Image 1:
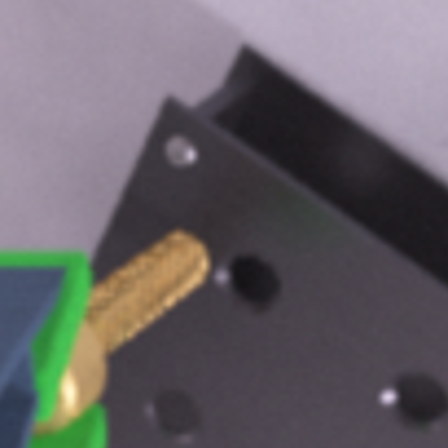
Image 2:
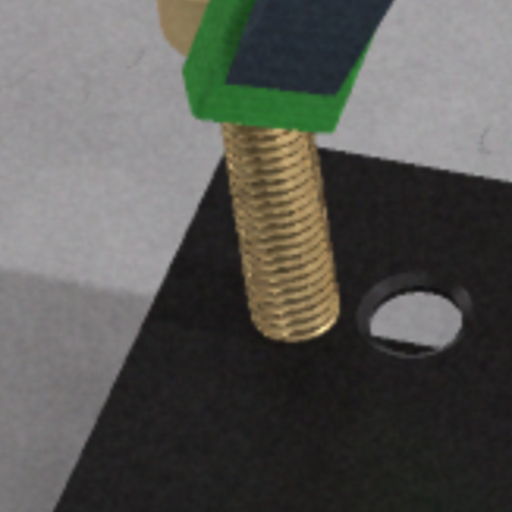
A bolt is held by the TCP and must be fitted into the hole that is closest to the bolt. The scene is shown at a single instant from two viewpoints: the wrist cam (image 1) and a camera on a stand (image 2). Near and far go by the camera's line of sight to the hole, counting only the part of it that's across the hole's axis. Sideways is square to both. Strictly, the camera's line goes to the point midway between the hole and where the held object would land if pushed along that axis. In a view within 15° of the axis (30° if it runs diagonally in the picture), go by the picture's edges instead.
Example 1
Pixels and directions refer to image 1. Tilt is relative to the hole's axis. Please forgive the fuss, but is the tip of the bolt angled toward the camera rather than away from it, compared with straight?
No

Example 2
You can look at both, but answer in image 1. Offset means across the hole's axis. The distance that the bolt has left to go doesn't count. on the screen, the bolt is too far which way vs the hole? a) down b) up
b

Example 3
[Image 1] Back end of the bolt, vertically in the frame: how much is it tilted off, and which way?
3.2°, up

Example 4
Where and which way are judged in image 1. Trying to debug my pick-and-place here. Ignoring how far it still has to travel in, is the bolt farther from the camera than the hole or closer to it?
Farther

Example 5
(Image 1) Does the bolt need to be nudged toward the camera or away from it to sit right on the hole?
Toward it
